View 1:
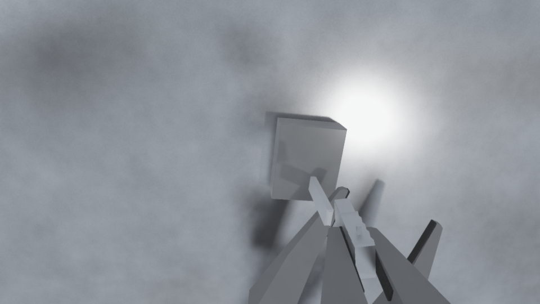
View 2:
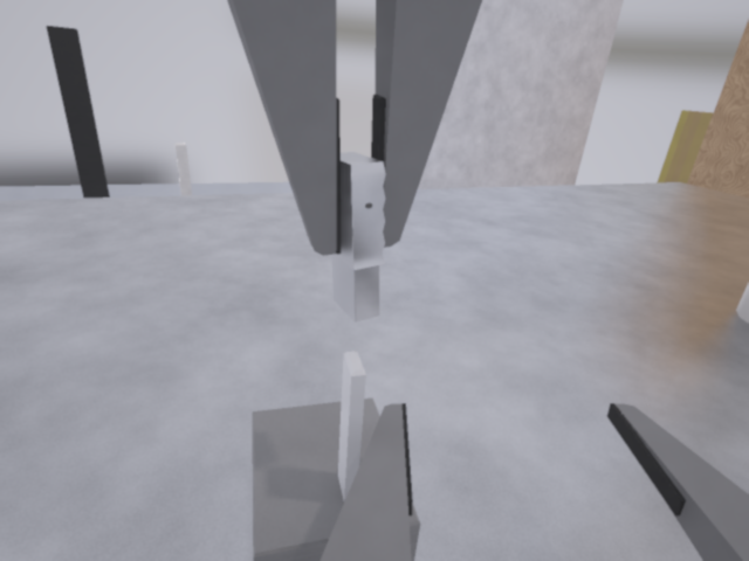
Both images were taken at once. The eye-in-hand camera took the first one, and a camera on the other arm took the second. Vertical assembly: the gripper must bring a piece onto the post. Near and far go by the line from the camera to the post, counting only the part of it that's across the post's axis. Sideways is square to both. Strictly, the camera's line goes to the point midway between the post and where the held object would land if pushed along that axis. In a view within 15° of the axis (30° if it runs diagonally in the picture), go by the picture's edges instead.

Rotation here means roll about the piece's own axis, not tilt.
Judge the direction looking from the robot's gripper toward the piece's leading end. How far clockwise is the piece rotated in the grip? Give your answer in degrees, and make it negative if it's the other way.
-8
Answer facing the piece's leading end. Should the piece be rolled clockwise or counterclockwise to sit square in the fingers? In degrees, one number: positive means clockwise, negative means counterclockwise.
-8
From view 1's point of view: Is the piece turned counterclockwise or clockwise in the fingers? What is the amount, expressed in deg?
counterclockwise, 8 deg
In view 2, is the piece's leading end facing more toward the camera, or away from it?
away
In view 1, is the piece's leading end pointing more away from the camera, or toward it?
away
